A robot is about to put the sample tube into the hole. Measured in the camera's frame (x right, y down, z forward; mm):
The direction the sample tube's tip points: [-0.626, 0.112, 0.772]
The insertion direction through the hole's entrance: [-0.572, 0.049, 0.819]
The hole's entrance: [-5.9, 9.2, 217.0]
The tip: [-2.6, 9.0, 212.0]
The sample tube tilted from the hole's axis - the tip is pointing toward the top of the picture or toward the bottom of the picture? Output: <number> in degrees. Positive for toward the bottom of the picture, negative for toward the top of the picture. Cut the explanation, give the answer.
4

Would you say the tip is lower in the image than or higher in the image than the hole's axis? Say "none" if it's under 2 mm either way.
none

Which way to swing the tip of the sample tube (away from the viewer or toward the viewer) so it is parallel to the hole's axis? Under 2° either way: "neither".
Away
